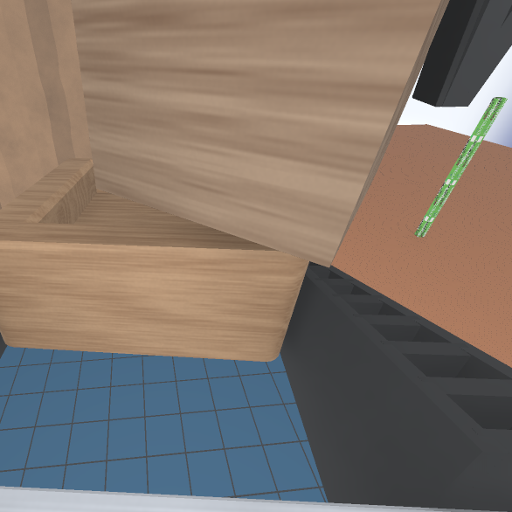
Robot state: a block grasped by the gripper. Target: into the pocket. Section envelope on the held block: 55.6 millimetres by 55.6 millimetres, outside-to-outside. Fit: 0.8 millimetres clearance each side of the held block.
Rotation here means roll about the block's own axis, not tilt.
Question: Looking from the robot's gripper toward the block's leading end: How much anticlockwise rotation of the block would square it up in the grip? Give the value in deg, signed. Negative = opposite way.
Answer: 13

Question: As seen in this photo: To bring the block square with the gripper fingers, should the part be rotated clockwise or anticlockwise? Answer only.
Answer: Anticlockwise

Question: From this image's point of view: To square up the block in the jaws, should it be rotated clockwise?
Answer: No
